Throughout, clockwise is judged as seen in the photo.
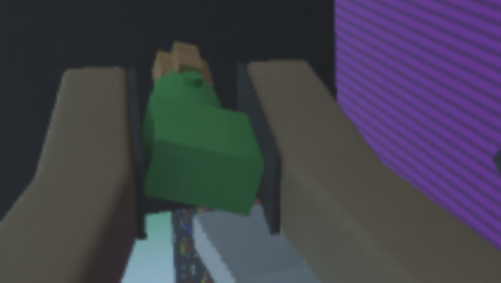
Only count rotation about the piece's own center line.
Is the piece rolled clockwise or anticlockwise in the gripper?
clockwise

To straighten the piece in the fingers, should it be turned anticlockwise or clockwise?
anticlockwise
